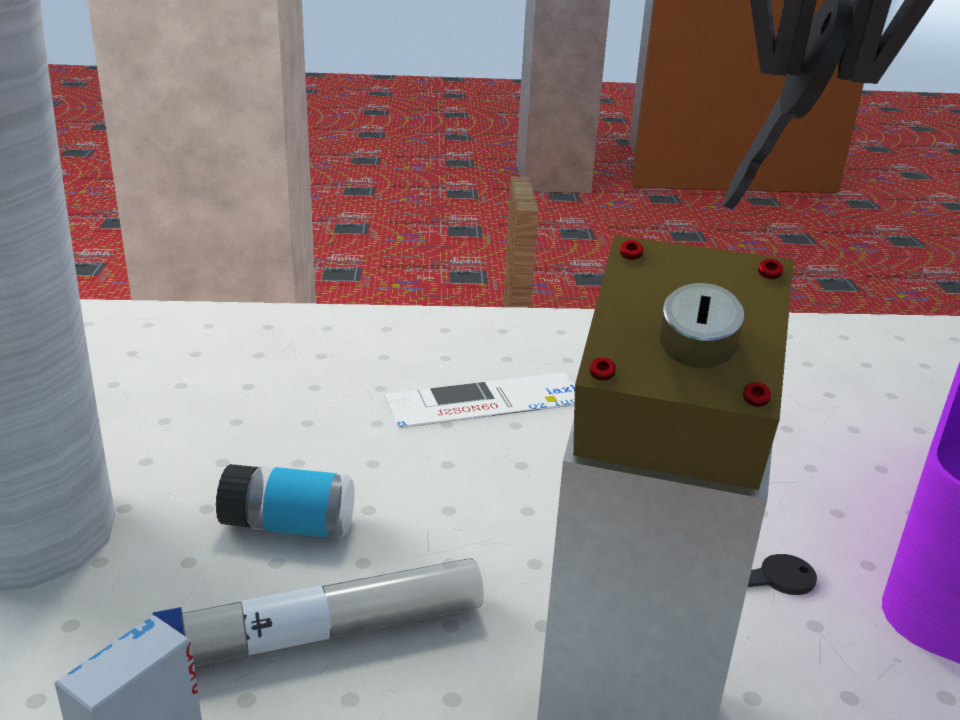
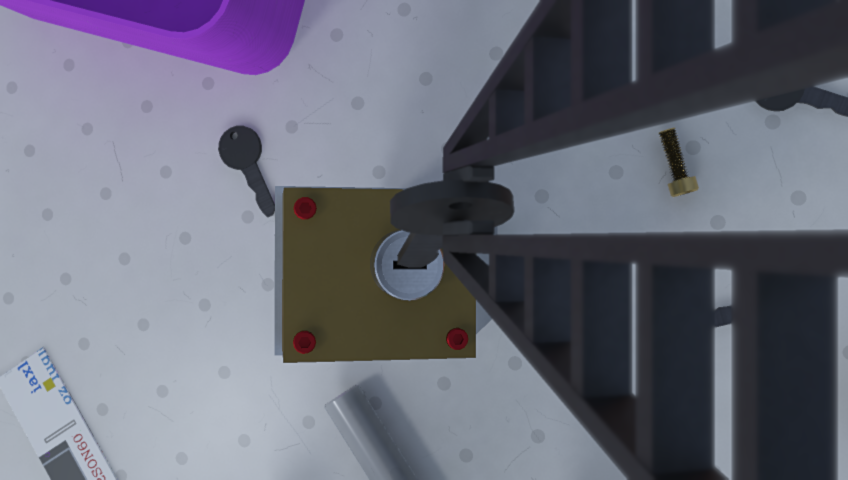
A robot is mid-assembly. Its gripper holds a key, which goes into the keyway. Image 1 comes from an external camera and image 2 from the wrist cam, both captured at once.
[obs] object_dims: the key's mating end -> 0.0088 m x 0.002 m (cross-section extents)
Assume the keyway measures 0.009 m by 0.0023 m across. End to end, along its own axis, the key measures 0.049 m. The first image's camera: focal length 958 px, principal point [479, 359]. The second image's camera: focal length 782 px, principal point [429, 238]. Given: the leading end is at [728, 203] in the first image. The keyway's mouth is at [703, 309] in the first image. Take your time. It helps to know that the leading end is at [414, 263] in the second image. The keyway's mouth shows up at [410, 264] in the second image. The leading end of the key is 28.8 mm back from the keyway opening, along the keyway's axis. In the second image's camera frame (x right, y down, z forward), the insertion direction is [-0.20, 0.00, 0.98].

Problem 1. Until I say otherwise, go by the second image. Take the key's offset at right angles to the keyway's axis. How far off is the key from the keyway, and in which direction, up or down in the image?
1.4 mm up
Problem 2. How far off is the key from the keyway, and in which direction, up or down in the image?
1.4 mm up
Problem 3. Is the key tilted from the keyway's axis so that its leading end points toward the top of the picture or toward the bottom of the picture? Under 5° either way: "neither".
Down
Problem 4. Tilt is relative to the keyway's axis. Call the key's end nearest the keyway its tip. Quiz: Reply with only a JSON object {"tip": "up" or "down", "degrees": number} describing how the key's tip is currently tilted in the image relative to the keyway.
{"tip": "down", "degrees": 16}
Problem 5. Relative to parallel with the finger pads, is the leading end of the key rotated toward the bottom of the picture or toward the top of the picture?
Down
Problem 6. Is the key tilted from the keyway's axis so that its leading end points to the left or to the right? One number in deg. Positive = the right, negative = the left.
0
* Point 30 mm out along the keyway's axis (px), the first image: [720, 211]
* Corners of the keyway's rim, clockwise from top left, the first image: [701, 295], [711, 296], [706, 324], [696, 323]
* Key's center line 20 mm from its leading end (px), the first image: [771, 131]
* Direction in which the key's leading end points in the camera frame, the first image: [-0.21, 0.58, 0.79]
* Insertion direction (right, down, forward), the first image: [0.06, 0.65, 0.76]
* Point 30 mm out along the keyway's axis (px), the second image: [433, 269]
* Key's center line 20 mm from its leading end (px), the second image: [432, 237]
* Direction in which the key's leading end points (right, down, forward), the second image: [-0.19, 0.28, 0.94]
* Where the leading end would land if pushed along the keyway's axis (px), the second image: [395, 259]
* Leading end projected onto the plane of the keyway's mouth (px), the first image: [711, 298]
